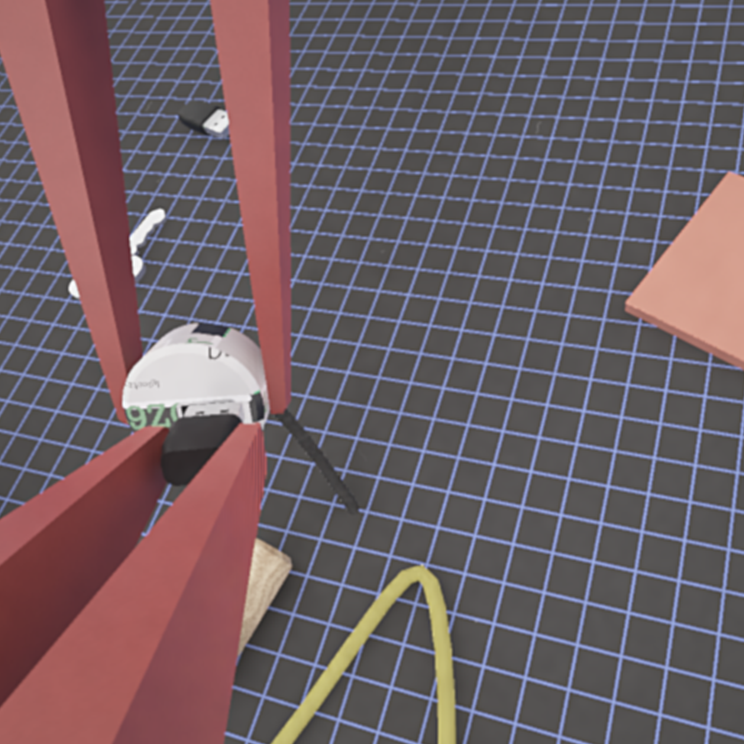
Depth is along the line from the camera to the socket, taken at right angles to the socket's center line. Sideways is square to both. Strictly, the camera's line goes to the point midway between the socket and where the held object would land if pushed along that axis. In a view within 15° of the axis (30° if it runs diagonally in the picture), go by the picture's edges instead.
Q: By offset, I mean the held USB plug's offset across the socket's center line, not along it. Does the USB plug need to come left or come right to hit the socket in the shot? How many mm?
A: Left, 1.7 mm
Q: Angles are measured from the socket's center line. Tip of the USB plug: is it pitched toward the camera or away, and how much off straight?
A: Away, 3.6°
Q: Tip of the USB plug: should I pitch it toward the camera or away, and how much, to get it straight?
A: Toward, 3.6°
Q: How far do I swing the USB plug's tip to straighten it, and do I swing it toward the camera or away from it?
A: 3.6°, toward the camera
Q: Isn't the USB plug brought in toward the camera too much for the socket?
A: Yes
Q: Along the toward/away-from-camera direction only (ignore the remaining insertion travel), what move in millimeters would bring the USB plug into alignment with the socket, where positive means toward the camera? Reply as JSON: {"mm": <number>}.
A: {"mm": -5.0}
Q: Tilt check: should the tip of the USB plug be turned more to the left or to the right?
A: right
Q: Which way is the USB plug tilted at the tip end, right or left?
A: Left
